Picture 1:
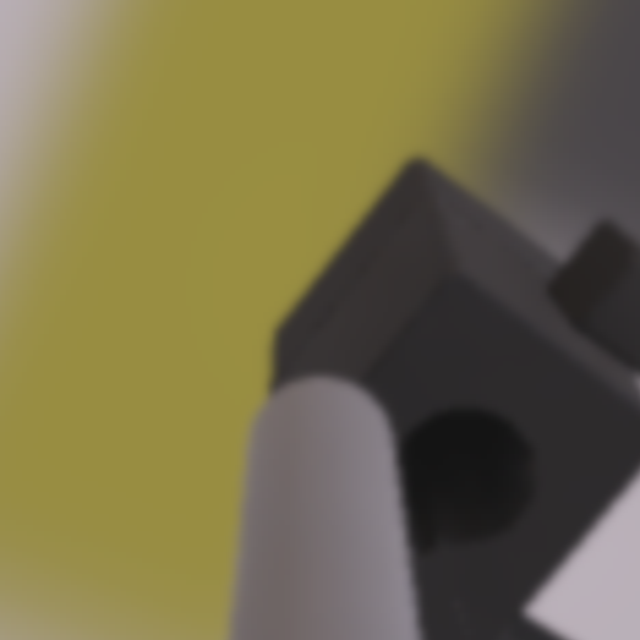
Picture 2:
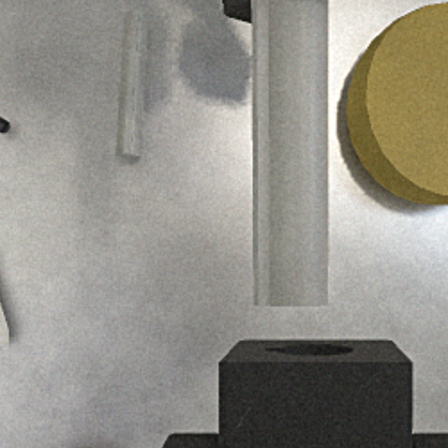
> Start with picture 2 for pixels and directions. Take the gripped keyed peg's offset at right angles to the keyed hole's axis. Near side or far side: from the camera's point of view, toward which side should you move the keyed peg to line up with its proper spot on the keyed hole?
Near side
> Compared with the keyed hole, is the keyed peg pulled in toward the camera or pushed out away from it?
Pushed out
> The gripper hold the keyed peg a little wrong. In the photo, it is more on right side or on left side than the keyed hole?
Left side
